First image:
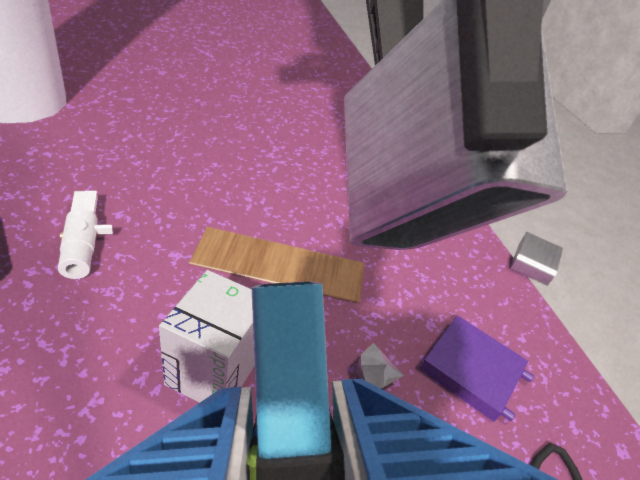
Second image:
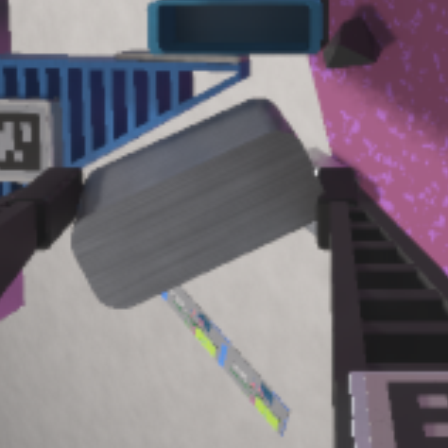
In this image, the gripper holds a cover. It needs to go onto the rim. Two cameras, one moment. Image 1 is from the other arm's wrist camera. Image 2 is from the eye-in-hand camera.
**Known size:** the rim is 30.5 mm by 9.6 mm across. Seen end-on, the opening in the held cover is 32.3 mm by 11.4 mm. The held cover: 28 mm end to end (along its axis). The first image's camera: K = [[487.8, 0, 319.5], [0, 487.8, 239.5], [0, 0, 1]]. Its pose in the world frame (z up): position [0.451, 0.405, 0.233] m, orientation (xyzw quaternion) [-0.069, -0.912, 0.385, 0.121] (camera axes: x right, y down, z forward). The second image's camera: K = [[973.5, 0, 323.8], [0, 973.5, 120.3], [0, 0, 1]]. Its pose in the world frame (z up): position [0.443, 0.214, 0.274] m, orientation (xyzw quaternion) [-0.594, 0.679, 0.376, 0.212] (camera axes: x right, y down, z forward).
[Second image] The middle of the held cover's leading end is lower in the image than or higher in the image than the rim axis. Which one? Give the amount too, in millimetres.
Lower, 24.1 mm
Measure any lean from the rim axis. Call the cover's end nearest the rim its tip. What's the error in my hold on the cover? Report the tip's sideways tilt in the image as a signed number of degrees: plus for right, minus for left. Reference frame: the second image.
-10°
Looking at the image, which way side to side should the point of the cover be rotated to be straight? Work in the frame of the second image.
Right
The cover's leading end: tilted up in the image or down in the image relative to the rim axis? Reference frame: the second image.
Up
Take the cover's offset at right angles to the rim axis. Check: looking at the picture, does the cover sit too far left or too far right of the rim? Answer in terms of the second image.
Too far left
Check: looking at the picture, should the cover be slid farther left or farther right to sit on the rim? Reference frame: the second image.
Farther right
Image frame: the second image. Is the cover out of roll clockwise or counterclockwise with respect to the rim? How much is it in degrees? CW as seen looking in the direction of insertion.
Counterclockwise, 23°
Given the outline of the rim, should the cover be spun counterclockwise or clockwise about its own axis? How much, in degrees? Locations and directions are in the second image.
Clockwise, 23°
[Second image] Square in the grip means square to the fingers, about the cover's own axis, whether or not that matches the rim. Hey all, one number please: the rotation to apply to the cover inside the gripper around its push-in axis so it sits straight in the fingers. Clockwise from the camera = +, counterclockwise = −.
23°
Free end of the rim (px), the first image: [286, 283]
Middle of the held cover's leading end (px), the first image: [441, 223]
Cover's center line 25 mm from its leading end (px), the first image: [429, 78]
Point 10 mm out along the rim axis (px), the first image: [284, 222]
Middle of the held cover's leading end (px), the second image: [192, 172]
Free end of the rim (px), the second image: [234, 28]
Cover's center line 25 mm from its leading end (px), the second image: [199, 214]
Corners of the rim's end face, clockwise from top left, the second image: [146, 0], [320, 0], [320, 55], [148, 55]
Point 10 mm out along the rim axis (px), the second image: [228, 32]
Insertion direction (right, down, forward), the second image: [0.00, -0.16, 0.99]
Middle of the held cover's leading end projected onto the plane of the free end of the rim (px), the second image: [198, 162]
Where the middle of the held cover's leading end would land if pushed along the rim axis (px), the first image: [445, 276]
